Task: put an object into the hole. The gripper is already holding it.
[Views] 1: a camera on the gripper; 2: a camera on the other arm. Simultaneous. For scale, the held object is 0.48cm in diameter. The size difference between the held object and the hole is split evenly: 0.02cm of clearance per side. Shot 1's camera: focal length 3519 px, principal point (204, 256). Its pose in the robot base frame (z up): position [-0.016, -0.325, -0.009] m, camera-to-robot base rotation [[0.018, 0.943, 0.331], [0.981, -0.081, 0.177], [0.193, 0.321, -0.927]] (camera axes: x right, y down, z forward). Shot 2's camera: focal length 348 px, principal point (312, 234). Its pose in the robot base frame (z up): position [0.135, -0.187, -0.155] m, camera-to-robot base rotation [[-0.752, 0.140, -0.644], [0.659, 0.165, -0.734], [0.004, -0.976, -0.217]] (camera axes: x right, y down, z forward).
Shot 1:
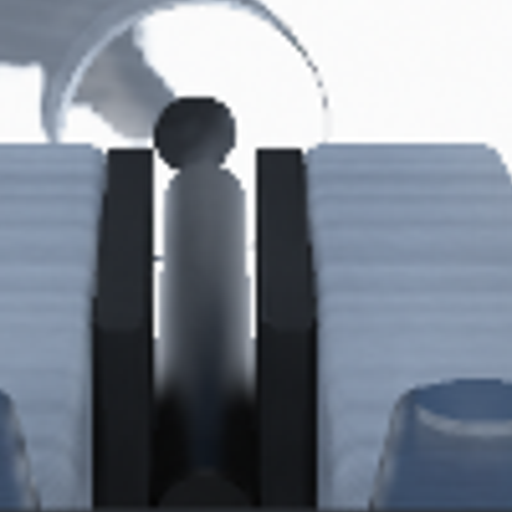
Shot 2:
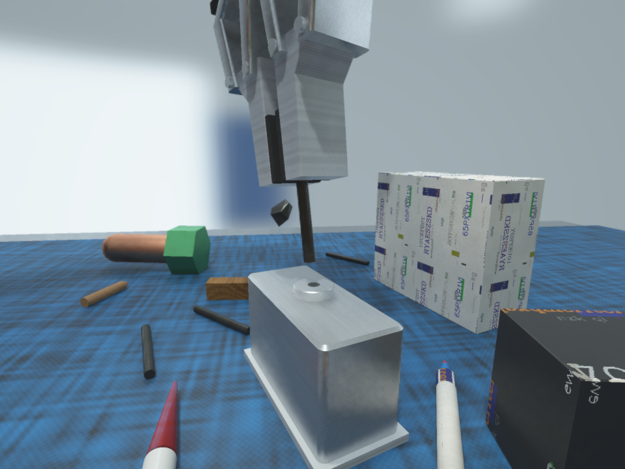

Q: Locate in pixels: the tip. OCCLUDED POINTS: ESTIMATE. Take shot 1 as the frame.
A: (204, 200)
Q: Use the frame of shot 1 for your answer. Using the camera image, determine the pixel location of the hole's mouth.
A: (195, 134)
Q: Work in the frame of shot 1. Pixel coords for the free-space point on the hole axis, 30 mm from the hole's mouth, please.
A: (306, 303)
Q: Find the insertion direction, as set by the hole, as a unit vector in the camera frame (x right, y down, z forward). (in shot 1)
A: [-0.19, -0.32, 0.93]
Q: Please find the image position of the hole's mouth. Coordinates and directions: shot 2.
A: (313, 284)
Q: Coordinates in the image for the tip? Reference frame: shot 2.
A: (309, 262)
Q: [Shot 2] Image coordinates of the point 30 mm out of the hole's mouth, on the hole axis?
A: (314, 211)
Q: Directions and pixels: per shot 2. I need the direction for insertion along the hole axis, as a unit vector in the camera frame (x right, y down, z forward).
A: [0.00, 0.98, 0.22]
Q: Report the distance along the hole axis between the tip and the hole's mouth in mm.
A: 9 mm
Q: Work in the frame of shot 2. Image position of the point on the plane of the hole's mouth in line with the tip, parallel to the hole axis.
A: (309, 284)
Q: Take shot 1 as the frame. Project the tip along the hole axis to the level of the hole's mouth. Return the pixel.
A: (174, 152)
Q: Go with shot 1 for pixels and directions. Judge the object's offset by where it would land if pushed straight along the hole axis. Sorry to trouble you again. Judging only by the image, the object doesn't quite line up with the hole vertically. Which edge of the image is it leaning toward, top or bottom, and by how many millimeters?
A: Bottom, 1 mm
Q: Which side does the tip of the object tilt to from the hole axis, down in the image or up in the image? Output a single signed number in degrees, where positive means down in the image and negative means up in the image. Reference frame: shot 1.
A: +2
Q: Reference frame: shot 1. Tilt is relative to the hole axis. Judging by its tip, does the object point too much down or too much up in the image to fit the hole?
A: down
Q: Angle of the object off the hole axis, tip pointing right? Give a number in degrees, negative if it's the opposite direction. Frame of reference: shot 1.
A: +11
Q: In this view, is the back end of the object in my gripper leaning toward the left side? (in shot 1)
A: Yes
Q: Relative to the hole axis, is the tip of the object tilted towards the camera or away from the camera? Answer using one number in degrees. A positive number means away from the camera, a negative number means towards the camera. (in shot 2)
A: -10
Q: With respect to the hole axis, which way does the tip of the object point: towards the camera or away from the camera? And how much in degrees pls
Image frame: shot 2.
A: 10 degrees towards
